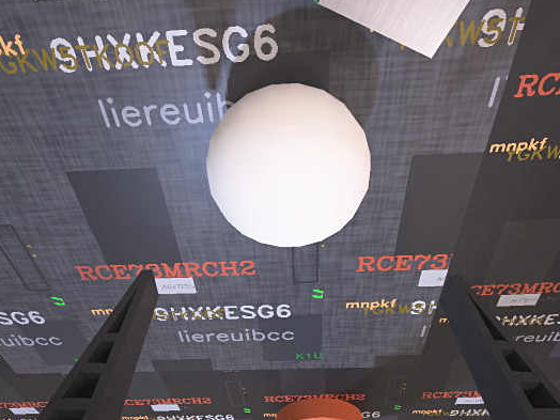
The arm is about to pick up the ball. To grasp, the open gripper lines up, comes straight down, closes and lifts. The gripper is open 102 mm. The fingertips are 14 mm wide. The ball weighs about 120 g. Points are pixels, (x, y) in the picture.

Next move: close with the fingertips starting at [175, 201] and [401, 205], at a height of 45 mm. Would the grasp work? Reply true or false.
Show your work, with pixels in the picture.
Way in: clear.
The fingers overlap it by 25 mm from their tips.
Width at the pads: 66 mm
Once gripped, the pads press on it about 15° from head-on.
Weight: about 120 g
Center of mass: [287, 166], 14 mm horizontally from the middle of where it's gripped
The pads can hold that.
Answer: true
